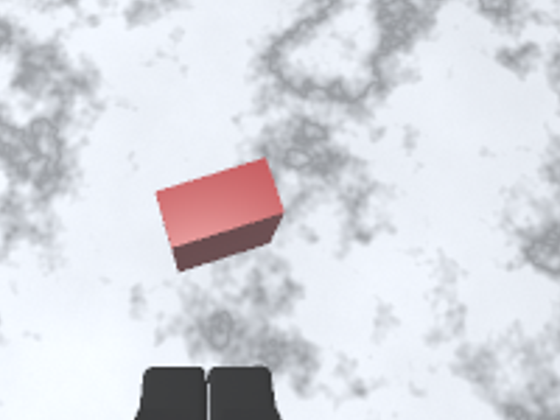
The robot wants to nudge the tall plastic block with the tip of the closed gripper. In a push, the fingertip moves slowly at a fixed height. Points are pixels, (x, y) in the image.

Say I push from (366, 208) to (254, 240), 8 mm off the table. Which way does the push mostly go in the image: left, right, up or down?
left

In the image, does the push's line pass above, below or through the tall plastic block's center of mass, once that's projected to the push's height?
Below it

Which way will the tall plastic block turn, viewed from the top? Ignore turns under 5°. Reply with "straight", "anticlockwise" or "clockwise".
clockwise
